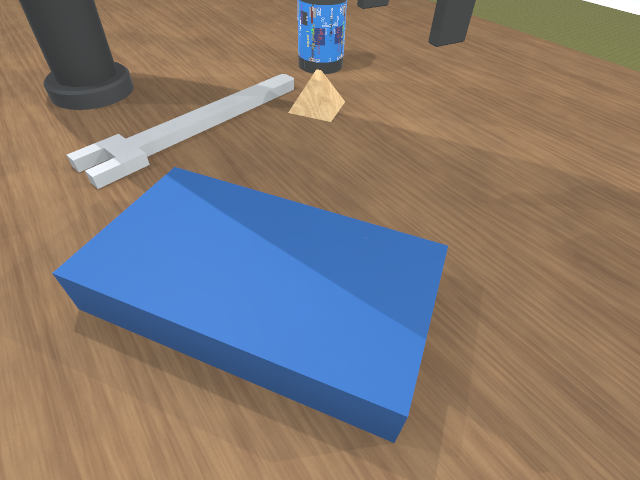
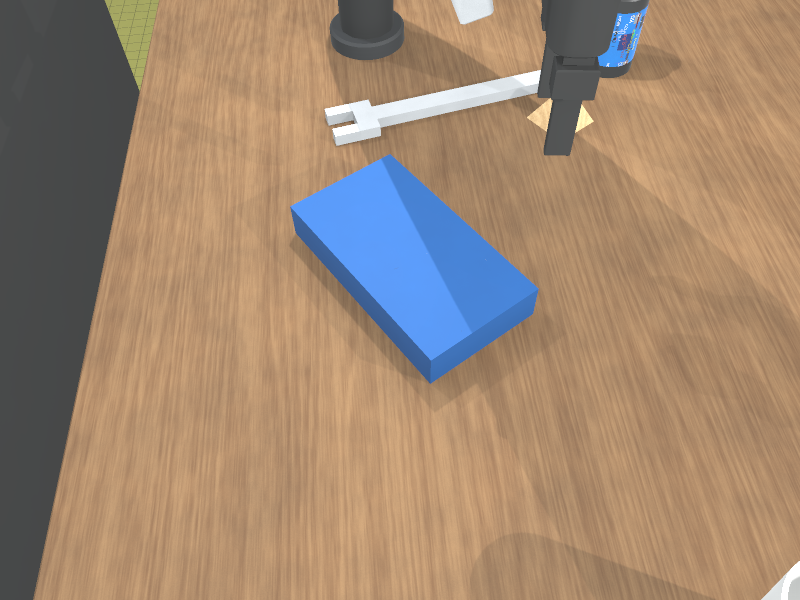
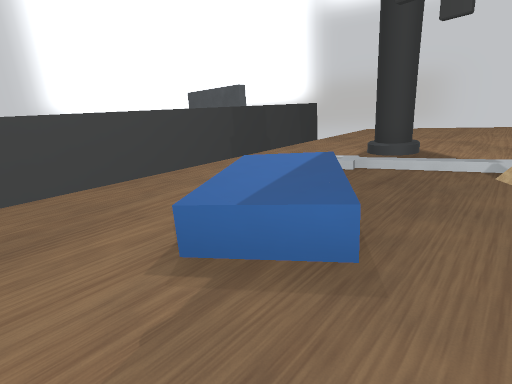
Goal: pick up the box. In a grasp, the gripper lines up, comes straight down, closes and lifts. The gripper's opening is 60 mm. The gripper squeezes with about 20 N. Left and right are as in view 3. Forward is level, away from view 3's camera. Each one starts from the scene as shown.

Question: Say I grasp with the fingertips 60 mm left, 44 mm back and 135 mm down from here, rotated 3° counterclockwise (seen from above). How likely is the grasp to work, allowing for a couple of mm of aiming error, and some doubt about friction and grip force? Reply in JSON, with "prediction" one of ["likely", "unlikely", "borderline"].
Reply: {"prediction": "unlikely"}

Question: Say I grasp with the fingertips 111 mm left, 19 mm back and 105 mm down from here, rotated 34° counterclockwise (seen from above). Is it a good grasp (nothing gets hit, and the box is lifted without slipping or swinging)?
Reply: No

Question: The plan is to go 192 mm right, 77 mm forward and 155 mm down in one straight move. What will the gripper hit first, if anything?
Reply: The pyramid
